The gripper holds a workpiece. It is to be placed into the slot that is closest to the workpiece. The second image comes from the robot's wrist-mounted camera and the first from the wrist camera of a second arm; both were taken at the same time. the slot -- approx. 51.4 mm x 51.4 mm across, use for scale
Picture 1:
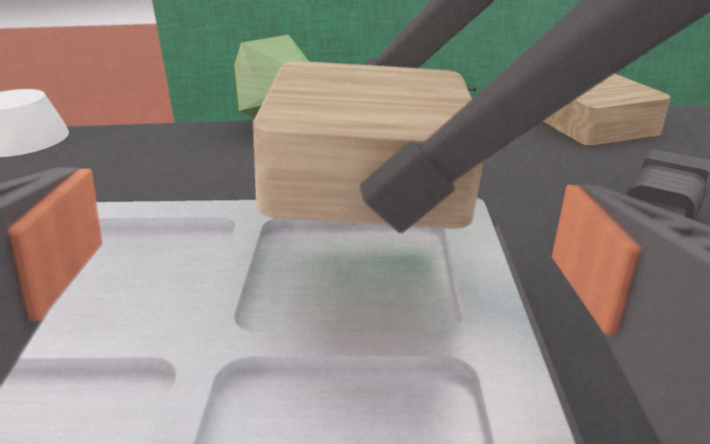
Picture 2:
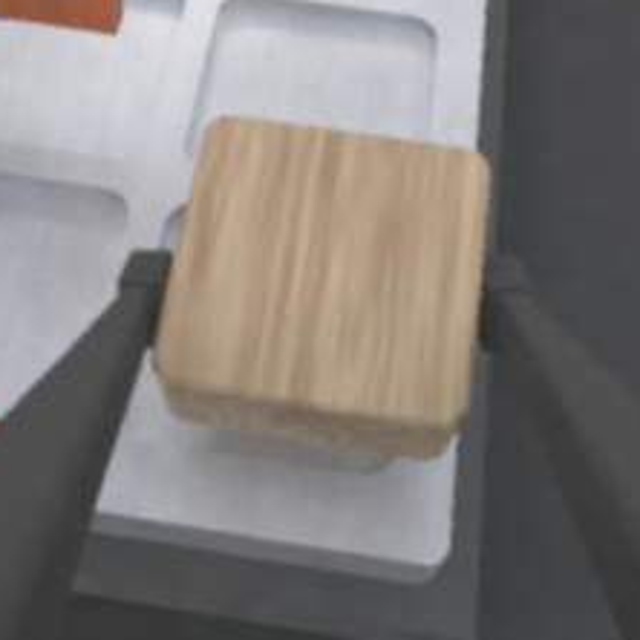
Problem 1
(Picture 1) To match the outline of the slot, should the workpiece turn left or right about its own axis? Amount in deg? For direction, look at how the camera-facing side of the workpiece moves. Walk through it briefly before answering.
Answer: Across its lower end, its midline runs from (273, 170) to (457, 181)
Matched to the slot, that would run from (273, 170) to (457, 180)
So it's rolled about 1° left
Answer: 1° right
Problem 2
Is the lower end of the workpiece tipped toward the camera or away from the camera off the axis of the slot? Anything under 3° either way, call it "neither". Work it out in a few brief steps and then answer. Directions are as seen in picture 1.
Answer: Lower end at (365, 175)
20 mm back along its center line: (371, 98)
If it were straight, that would be at (364, 97)
The difference has a component of 0.7 px toward the camera
At about 1.34 px/mm, that's 0.7 / 1.34 = 0.5 mm
Its top leans asin(0.5 / 20) = 1° that way, so its lower end points away from the camera
Answer: neither
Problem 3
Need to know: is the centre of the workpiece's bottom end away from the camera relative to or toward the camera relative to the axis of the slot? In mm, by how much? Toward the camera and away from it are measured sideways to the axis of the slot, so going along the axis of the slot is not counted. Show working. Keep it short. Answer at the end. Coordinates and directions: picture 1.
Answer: Picture 1: lower end at (365, 175), slot at (350, 264)
Picture 2: lower end at (323, 307), slot at (274, 328)
Let g be the gap along the axis, d the offset away from picture 1's camera, and s the offset to the right in picture 1
s ≈ 4.4 mm
In picture 1 it looks 21.8 mm out along the axis: 0.83 g + 0.56 d - 0.01 s = 21.8
In picture 2 it looks 8.2 mm across the axis (right is positive): 1.0 d - 0.07 s = 8.2
Solving: g = 20.6 mm, d = 8.5 mm
Answer: 8.5 mm away
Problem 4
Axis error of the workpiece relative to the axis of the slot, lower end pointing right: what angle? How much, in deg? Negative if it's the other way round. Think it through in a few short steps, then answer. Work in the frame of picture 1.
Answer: Lower end at (365, 175)
20 mm back along its center line: (371, 98)
If it were straight, that would be at (364, 97)
The difference has a component of 6.7 px right
At about 4.32 px/mm, that's 6.7 / 4.32 = 1.6 mm
Its top leans asin(1.6 / 20) = 5° that way, so its lower end points left
Answer: -5
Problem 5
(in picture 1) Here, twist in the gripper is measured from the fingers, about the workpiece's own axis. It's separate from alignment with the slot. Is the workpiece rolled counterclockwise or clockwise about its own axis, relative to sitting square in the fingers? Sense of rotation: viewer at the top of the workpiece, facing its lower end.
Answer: clockwise
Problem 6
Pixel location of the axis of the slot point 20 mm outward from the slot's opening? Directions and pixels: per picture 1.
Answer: (348, 193)
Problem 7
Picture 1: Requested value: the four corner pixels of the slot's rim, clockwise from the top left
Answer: (265, 216), (441, 214), (468, 330), (228, 332)
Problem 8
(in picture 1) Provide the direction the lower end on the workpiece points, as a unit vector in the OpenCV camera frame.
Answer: [-0.05, 0.86, 0.50]
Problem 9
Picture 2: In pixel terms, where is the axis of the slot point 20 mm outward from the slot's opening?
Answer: (277, 280)
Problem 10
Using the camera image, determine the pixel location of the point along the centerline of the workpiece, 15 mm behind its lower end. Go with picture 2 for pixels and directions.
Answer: (326, 273)
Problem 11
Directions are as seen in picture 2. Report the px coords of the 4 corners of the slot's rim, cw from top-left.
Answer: (171, 197), (418, 234), (394, 481), (111, 435)
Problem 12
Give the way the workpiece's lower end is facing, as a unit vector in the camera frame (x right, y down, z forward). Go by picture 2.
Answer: [0.00, 0.46, 0.89]
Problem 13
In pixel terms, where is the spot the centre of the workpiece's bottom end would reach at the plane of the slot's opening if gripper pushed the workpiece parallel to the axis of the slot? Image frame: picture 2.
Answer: (316, 355)
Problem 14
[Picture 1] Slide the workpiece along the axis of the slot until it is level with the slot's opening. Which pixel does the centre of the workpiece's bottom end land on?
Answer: (367, 246)
